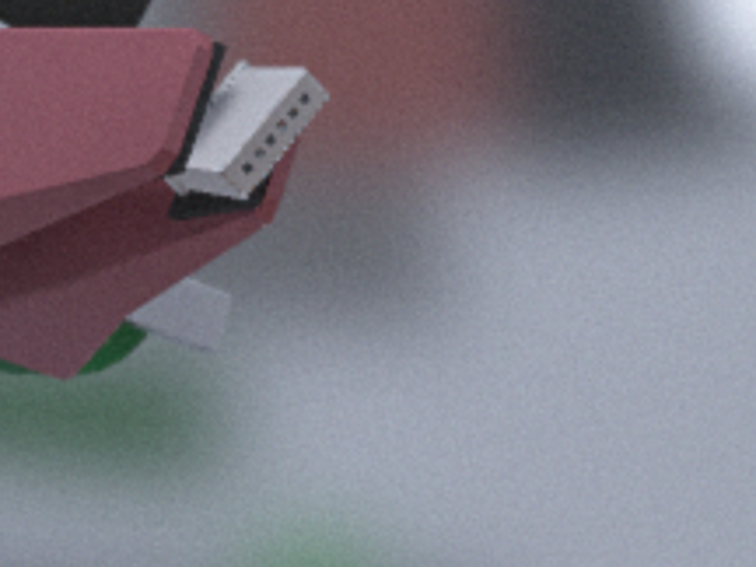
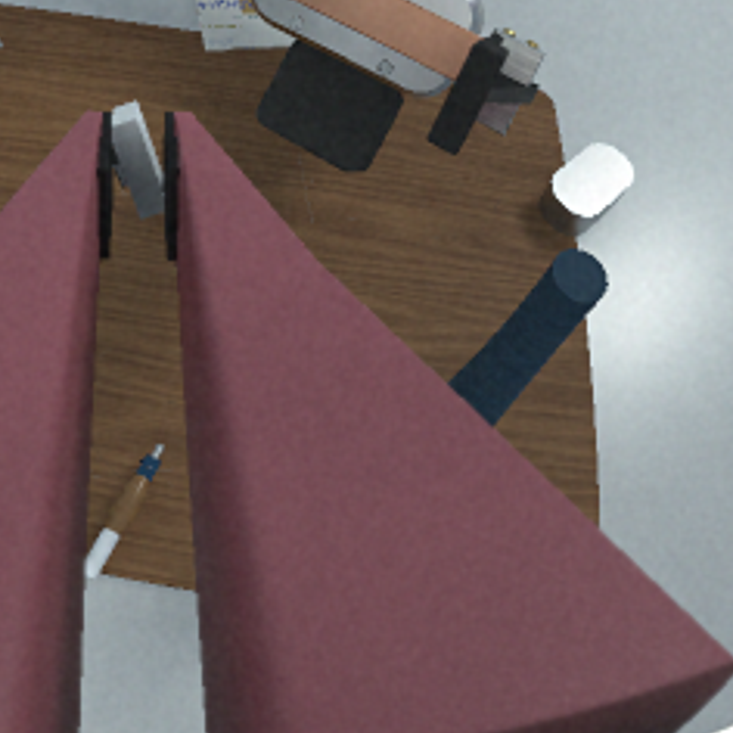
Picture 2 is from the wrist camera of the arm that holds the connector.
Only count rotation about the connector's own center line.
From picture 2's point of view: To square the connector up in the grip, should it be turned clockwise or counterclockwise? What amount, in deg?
19 degrees clockwise
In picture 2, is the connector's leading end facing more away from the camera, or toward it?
away
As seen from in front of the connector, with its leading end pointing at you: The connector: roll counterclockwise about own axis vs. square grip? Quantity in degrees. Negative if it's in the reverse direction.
-19
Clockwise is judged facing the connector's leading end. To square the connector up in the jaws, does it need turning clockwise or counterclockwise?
counterclockwise
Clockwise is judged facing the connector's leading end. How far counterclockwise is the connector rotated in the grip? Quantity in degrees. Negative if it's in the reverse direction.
-19
